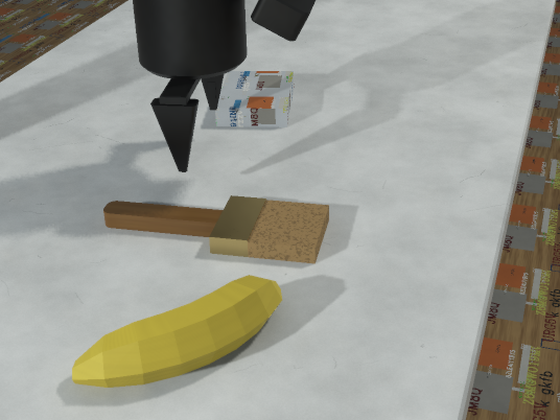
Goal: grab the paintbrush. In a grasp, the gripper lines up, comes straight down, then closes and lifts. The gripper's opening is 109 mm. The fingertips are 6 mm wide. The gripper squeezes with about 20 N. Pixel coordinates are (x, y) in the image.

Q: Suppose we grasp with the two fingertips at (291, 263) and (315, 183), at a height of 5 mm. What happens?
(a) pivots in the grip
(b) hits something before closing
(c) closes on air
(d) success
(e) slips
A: d
